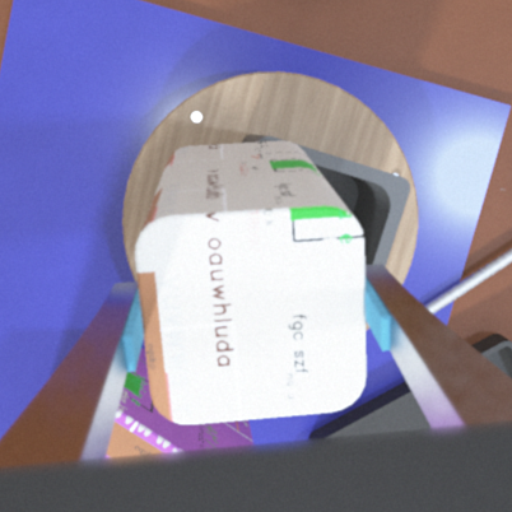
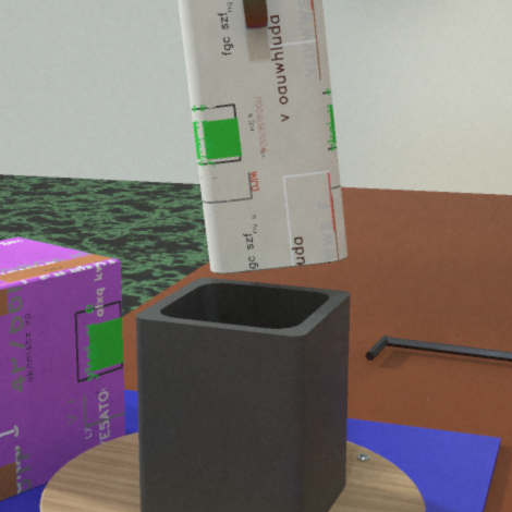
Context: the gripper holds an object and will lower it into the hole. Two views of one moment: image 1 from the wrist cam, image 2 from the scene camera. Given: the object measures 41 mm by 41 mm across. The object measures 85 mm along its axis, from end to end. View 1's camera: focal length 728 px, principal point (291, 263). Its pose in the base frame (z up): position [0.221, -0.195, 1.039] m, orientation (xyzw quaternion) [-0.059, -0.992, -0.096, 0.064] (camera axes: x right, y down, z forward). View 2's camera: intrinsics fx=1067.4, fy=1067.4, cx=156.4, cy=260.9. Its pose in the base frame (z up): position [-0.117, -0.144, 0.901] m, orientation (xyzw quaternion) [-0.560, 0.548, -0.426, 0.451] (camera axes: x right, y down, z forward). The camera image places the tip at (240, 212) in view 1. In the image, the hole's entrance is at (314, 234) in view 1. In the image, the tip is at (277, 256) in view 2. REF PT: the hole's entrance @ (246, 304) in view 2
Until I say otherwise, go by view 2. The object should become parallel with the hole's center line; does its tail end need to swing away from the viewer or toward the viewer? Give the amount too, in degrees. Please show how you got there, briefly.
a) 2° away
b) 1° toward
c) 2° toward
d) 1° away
If it were straight, the object would be seen about 77° from end-on
It's seen about 79° from end-on
Its tail end leans 79 - 77 = 2° away from the viewer, so its tip points toward the viewer
Answer: c
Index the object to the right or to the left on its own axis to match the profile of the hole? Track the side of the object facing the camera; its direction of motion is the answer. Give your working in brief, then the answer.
Across its tip, its midline runs from (214, 263) to (342, 248)
Matched to the hole, that would run from (218, 258) to (340, 253)
So it's rolled about 20° to the right
Answer: Left
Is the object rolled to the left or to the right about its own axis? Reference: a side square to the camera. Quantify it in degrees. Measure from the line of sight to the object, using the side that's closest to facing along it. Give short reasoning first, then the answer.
Across its tip, its midline runs from (214, 263) to (342, 248)
Square to the camera, that would run from (214, 262) to (342, 248)
So it's rolled about 0°
Answer: 0°
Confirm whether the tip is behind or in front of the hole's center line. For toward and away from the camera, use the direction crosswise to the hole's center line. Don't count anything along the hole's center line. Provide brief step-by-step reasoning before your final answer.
View 2: tip at (277, 256), hole at (246, 304)
View 1: tip at (240, 212), hole at (314, 234)
Let g be the gap along the axis, d the offset away from view 2's camera, and s the offset to the right in view 2
s ≈ 9.4 mm
In view 2 it looks 15.0 mm out along the axis: 0.96 g + 0.27 d = 15.0
In view 1 it looks -20.9 mm out along the axis: 0.22 g - 0.71 d - 0.67 s = -20.9
Solving: g = 9.1 mm, d = 23.4 mm
Answer: Behind
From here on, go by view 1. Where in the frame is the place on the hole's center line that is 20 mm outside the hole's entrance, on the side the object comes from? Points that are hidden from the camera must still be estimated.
(326, 245)
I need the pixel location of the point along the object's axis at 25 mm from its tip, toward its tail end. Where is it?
(243, 234)
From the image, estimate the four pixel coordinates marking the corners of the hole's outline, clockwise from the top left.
(270, 150), (396, 189), (356, 314), (231, 280)
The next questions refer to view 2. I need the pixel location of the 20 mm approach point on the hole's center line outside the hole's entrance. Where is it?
(246, 237)
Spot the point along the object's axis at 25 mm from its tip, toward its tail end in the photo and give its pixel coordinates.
(269, 176)
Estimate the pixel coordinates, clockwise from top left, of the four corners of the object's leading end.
(216, 251), (337, 238), (347, 260), (211, 275)
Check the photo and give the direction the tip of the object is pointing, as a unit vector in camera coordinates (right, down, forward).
[0.13, 0.98, 0.18]
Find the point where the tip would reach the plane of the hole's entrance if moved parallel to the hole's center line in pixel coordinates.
(277, 284)
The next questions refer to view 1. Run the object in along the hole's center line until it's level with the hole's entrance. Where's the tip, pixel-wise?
(238, 209)
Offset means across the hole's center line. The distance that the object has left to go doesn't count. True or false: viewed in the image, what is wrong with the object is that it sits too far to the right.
False
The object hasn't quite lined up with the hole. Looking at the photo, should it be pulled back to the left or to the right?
It should be pulled back to the right.
